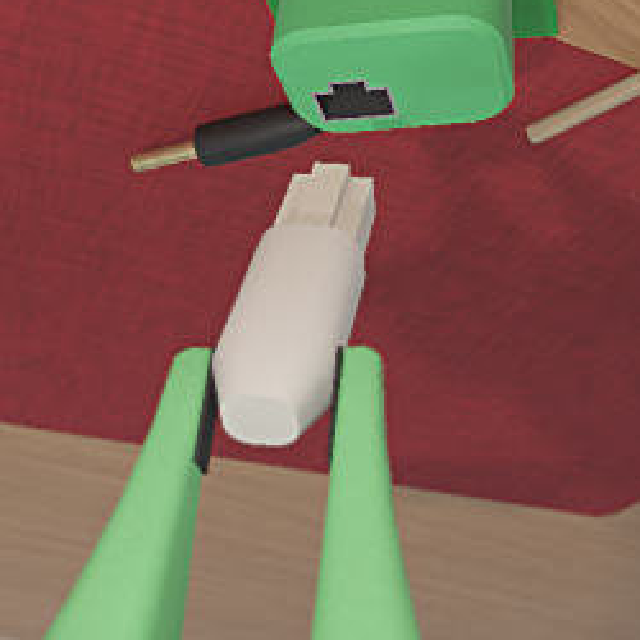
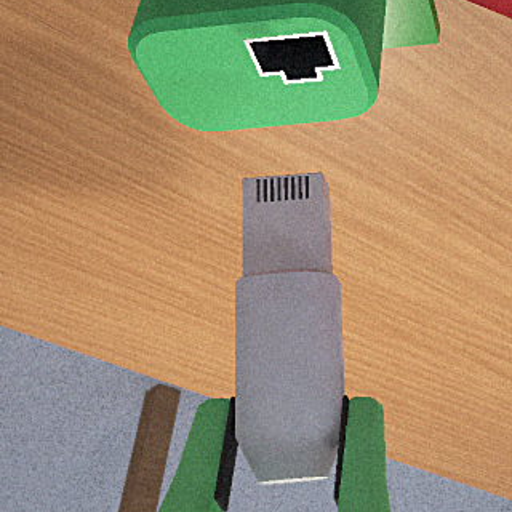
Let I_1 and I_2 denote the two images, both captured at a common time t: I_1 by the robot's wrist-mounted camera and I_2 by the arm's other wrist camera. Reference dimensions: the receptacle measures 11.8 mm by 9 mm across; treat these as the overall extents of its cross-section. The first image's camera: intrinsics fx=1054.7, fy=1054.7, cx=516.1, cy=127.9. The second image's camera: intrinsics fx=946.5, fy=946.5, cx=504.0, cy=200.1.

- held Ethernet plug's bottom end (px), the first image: x=335, y=192
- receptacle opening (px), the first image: x=355, y=104
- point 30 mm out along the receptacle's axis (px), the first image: x=339, y=264
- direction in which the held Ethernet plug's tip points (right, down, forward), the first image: [0.06, -0.57, 0.82]
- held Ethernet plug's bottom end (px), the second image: x=286, y=182
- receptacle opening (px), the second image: x=292, y=54
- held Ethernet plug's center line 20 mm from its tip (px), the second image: x=289, y=315
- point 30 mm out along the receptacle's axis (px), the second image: x=266, y=208
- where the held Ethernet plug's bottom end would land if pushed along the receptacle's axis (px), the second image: x=302, y=79
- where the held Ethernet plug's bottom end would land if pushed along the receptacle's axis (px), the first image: x=347, y=83
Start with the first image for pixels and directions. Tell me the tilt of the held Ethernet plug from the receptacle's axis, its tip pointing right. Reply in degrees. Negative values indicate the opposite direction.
8
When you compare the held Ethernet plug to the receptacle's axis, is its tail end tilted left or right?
left
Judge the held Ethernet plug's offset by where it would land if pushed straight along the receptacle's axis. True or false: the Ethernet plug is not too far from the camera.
True
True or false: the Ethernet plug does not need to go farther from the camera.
False
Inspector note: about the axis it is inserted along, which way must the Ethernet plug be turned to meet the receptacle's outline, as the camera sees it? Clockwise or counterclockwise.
counterclockwise
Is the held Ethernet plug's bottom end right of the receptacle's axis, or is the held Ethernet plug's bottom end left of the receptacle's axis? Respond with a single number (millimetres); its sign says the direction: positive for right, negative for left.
-2
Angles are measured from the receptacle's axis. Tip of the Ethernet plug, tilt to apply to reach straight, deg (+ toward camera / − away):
18°
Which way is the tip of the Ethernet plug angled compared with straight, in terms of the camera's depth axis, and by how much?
Away from the camera, 18°
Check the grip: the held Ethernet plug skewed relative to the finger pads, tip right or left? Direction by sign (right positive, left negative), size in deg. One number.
5
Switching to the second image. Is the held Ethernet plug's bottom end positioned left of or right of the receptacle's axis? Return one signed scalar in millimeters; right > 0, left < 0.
2
